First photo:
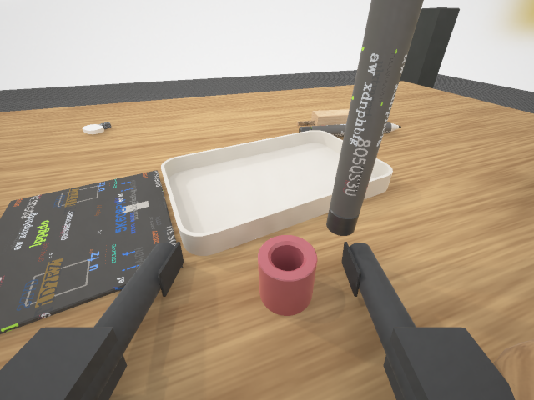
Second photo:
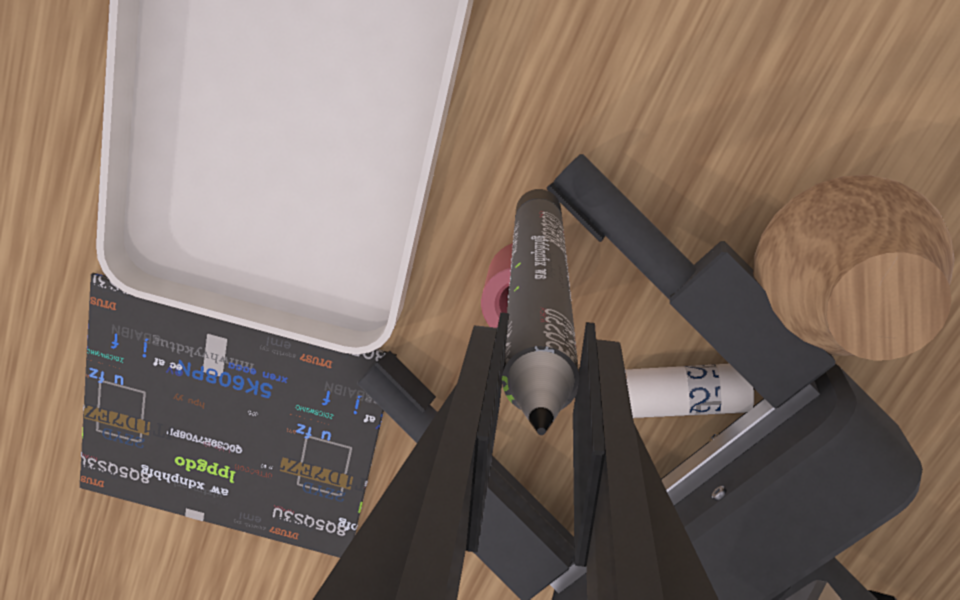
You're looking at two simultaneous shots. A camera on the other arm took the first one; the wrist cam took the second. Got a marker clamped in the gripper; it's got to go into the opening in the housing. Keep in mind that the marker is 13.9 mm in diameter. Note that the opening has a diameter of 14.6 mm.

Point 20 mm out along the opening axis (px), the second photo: (517,331)
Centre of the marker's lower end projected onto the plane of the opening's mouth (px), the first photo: (339,227)
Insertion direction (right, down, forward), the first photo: [0.00, 0.82, 0.57]
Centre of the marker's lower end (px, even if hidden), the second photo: (538,210)
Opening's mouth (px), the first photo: (287,255)
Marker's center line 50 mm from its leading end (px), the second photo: (539,266)
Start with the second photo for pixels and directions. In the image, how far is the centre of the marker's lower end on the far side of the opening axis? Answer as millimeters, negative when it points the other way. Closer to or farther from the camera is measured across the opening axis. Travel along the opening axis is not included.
-32
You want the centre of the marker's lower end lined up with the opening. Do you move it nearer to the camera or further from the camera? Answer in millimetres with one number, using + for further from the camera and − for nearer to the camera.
+32
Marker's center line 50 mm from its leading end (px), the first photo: (363,131)
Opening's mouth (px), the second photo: (521,305)
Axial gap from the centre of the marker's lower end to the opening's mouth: 0 mm
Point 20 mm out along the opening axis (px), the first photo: (288,220)
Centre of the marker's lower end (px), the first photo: (340,227)
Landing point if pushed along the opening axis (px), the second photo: (538,209)
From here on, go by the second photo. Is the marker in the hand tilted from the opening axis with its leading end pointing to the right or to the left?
Left
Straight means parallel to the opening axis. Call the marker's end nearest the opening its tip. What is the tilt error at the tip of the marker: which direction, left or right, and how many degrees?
Left, 2°
